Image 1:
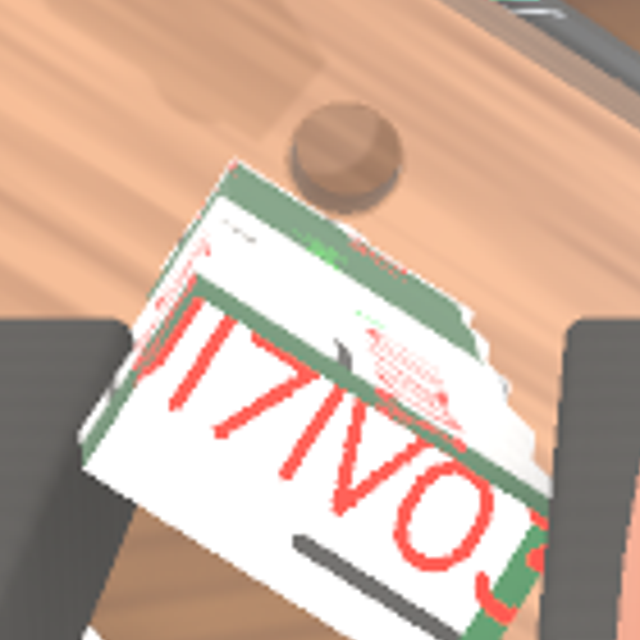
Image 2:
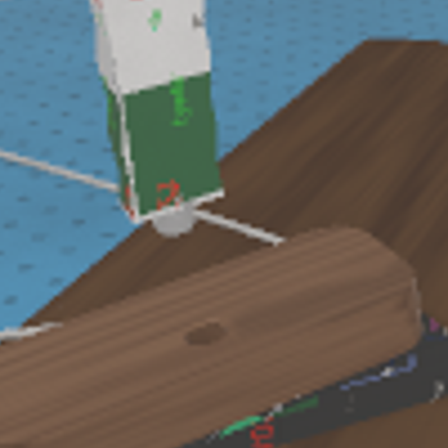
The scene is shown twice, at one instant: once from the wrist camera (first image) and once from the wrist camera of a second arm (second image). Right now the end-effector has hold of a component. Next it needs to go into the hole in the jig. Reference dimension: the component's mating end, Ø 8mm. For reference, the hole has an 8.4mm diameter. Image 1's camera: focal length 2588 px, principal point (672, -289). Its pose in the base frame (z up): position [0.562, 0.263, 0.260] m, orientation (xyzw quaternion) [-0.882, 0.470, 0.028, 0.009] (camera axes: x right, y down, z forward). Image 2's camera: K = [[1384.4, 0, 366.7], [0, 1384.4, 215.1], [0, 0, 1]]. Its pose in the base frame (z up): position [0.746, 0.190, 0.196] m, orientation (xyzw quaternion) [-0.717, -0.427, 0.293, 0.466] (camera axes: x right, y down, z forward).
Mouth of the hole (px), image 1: (344, 161)
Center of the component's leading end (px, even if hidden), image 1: (318, 279)
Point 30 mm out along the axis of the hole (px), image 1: (311, 281)
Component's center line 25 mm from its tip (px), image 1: (320, 329)
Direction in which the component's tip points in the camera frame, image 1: [-0.14, 0.10, 0.98]
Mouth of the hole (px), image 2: (205, 332)
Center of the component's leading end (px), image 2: (174, 223)
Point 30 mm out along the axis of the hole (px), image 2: (175, 200)
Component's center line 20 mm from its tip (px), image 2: (163, 136)
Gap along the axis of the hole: 24.9 mm
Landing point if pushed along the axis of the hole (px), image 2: (199, 332)
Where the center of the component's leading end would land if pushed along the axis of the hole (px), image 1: (345, 179)
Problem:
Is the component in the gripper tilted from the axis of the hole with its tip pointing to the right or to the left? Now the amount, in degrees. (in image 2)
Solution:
4.8 degrees left
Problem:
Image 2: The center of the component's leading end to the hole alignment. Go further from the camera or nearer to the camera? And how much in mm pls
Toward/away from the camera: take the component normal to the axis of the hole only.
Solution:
0.9 mm nearer
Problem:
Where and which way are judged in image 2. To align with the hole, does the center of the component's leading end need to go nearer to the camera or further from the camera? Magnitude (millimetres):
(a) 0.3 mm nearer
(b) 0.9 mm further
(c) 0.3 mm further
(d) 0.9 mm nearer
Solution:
d
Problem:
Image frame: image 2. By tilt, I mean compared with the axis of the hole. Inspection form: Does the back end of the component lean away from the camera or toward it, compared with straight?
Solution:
The back end leans 10.8° toward the camera.
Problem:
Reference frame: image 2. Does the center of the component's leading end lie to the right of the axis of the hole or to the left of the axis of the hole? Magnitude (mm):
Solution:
1.1 mm left
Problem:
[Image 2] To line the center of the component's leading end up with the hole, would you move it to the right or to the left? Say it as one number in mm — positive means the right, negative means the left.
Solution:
1.1
